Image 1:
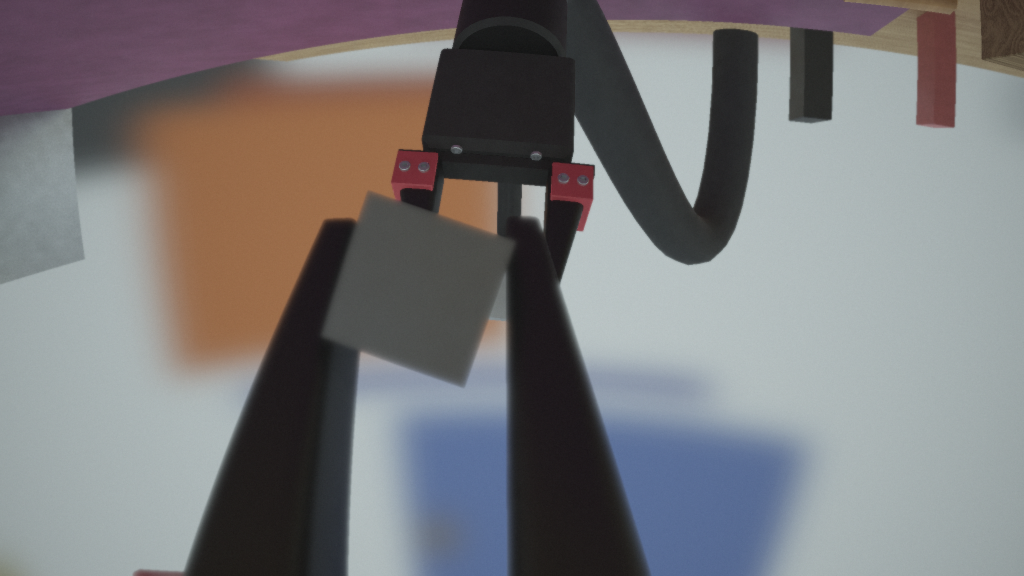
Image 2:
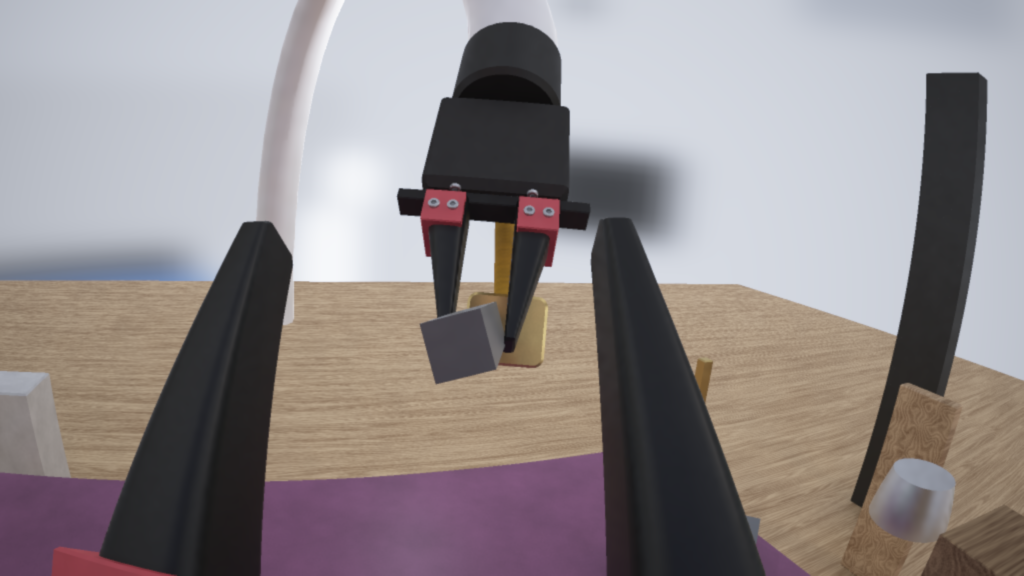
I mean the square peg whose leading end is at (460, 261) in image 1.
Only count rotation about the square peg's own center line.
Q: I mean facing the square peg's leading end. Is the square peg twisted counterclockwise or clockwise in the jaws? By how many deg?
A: 19° counterclockwise
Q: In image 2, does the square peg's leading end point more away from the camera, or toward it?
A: Toward
